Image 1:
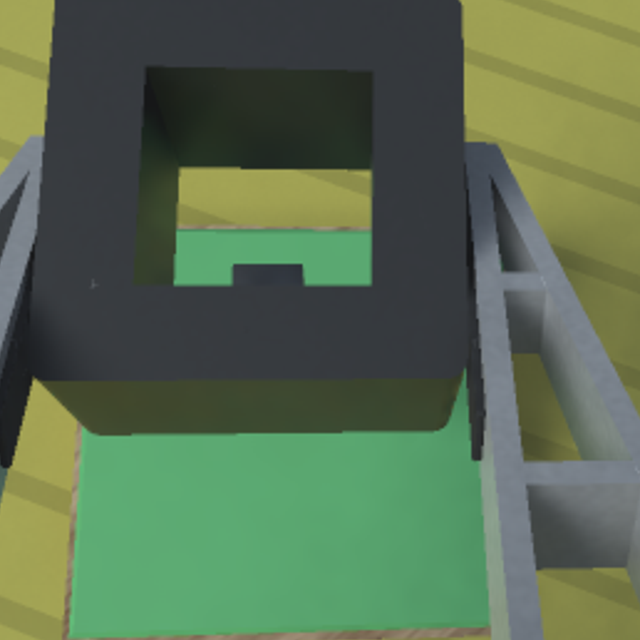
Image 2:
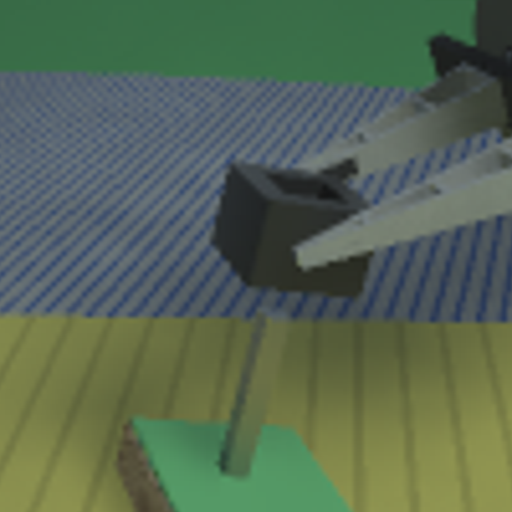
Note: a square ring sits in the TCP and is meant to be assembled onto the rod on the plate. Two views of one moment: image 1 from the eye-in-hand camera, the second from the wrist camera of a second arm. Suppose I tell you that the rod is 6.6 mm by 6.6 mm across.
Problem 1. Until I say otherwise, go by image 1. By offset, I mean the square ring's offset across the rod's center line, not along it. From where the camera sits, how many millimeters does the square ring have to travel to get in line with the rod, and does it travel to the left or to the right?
1.3 mm, to the left
